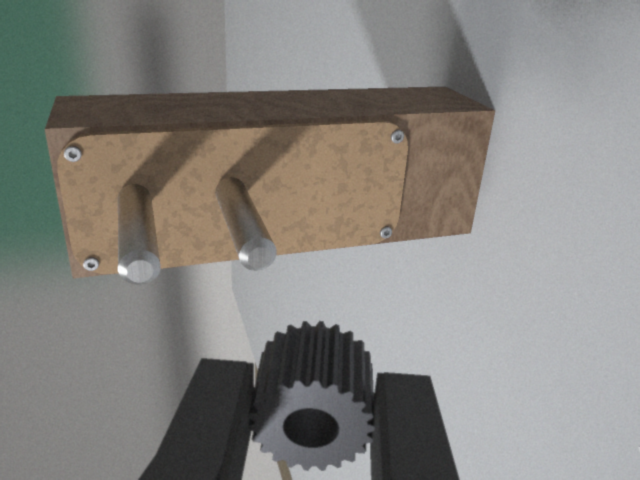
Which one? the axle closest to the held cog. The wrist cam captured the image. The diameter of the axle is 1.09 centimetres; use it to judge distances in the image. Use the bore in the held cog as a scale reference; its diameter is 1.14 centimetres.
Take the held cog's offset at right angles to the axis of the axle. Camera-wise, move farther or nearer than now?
Nearer
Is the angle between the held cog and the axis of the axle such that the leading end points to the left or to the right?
right
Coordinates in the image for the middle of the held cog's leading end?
(316, 365)
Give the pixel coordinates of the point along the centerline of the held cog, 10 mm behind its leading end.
(313, 397)
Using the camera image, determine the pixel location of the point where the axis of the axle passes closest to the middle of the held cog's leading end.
(299, 349)
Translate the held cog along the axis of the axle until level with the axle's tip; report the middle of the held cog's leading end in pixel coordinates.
(273, 272)
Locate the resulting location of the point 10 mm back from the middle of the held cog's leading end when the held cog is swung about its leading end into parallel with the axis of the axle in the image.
(330, 395)
